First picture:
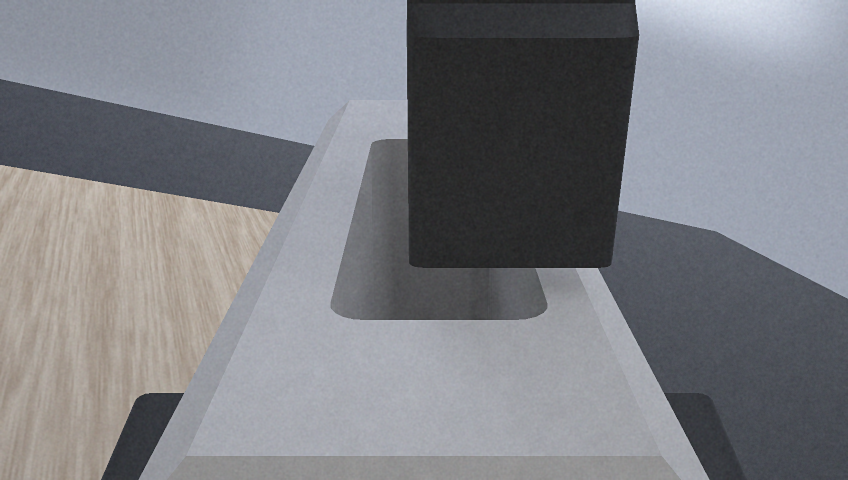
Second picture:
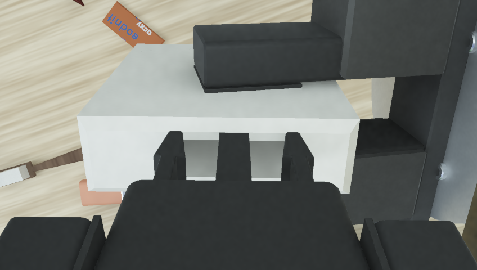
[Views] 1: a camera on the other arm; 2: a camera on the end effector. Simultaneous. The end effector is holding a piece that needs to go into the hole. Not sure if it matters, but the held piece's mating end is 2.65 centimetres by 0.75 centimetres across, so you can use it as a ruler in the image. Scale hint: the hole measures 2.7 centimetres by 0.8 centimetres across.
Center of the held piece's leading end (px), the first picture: (487, 176)
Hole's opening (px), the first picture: (434, 201)
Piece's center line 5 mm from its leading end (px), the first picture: (490, 76)
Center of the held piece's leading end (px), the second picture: (234, 150)
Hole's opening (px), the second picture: (234, 159)
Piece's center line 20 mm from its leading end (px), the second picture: (233, 213)
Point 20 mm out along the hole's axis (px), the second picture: (233, 223)
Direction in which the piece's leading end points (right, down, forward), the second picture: [0.00, -0.43, 0.90]
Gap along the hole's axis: 1.3 mm
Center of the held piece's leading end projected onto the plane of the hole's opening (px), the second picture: (234, 146)
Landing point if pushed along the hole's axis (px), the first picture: (486, 200)
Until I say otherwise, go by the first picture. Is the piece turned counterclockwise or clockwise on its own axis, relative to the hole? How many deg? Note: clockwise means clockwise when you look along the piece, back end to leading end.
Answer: 0 deg
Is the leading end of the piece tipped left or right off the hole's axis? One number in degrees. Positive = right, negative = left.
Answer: 0
